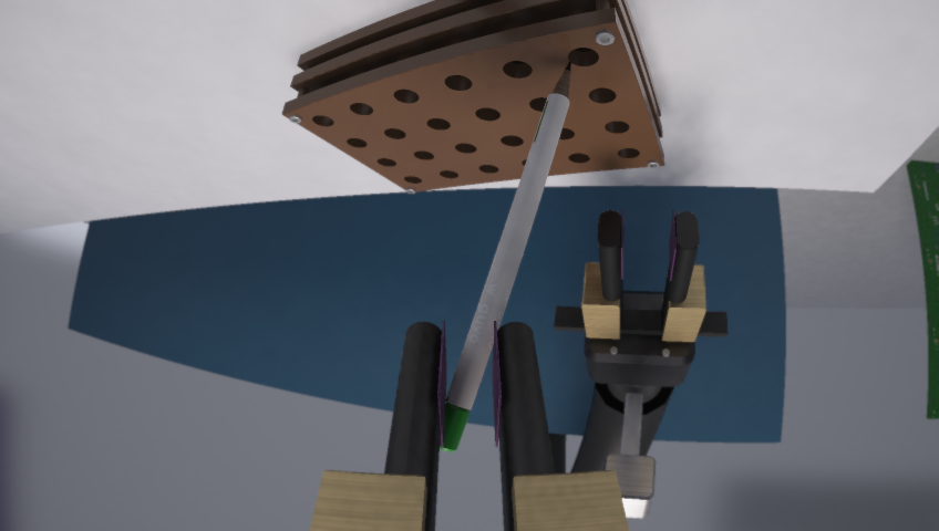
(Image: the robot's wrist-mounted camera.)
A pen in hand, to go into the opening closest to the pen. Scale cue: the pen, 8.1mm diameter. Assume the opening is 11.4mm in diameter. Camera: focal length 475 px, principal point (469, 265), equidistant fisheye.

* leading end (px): (570, 62)
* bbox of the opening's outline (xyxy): [568, 47, 598, 66]
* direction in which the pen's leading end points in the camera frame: [0.32, -0.93, 0.20]
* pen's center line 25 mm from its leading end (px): (553, 115)

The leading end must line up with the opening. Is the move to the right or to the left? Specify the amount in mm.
4.9 mm right

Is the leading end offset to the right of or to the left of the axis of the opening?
left

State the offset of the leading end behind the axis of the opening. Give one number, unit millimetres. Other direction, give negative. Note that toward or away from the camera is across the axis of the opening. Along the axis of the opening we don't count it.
3.2

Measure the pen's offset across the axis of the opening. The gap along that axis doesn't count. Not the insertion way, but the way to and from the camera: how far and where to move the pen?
3.2 mm closer to the camera

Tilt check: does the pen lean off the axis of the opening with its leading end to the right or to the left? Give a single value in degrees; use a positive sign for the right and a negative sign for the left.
13

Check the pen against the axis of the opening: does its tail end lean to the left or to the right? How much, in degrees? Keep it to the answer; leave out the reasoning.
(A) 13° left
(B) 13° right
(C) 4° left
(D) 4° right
A
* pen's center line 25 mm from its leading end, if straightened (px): (569, 118)
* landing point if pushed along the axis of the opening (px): (570, 62)
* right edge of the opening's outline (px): (598, 57)

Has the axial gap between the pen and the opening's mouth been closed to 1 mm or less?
yes
